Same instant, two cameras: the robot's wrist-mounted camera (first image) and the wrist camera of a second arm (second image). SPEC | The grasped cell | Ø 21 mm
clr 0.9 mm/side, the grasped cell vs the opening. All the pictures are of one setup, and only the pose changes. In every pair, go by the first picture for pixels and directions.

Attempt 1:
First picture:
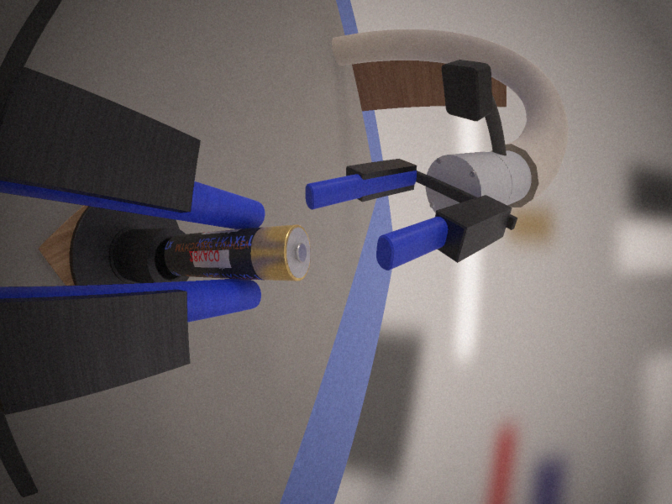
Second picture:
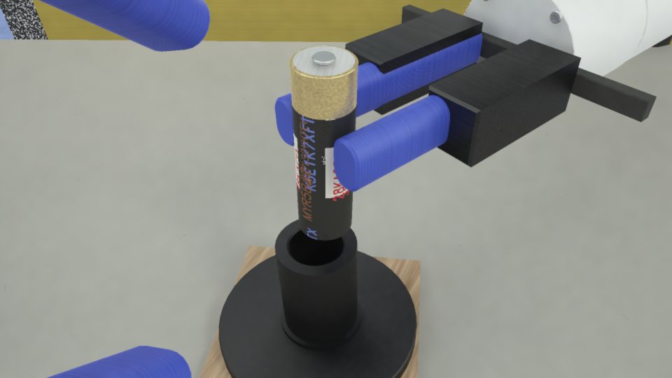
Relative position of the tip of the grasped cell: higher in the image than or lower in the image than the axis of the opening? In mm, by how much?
2.0 mm higher
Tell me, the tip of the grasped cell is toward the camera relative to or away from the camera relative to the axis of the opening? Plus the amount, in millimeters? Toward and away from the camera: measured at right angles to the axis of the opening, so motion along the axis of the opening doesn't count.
3.8 mm toward
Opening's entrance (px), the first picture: (172, 258)
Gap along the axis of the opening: 11.9 mm

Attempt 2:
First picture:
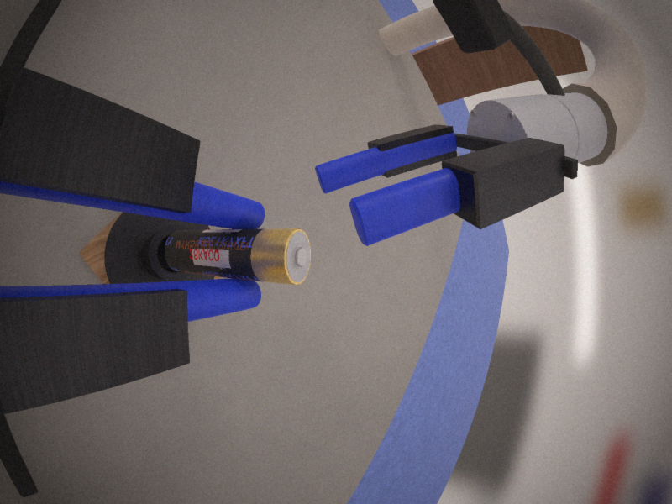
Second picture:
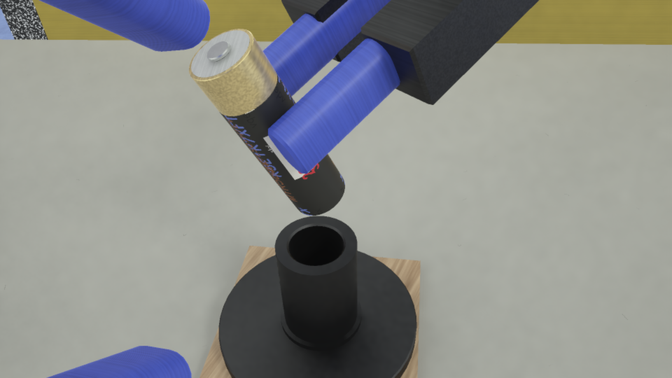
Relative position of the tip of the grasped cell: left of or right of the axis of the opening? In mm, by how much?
3.4 mm left
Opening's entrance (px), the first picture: (175, 253)
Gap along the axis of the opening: 25.4 mm
